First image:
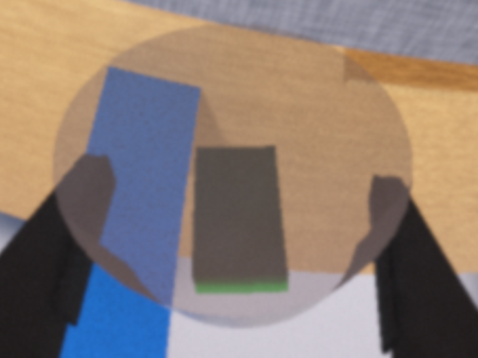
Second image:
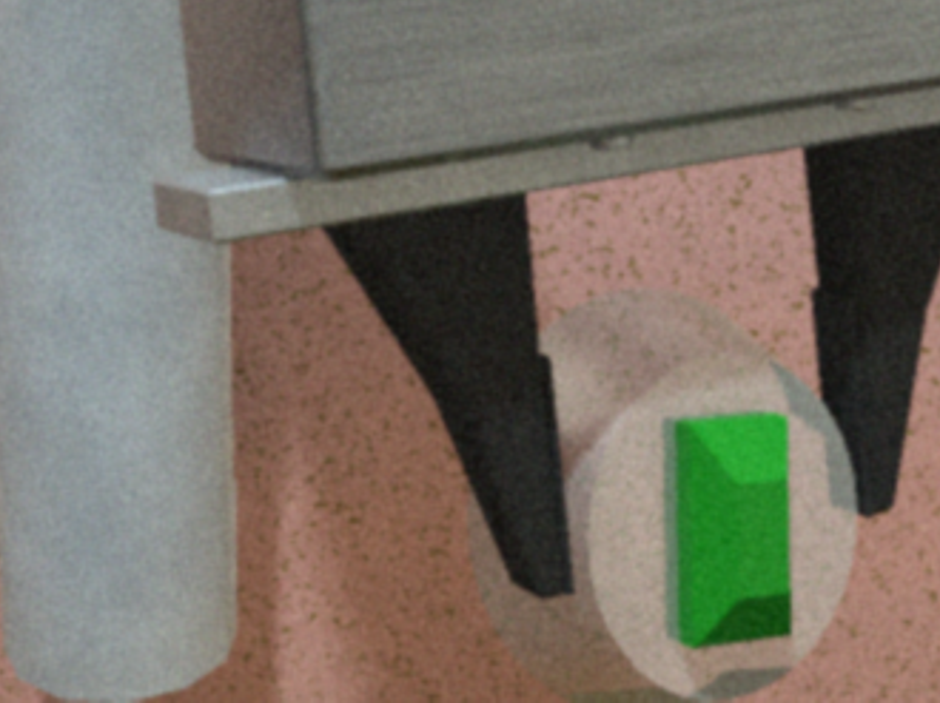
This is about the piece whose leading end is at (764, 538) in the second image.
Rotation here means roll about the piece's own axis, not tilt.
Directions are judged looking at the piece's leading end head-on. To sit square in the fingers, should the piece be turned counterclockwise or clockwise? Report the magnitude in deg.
7° counterclockwise

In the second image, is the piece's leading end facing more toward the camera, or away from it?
Toward

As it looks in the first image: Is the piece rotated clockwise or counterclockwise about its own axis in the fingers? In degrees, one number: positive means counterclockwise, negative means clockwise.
7

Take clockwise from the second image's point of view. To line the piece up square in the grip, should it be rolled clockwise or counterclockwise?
Counterclockwise
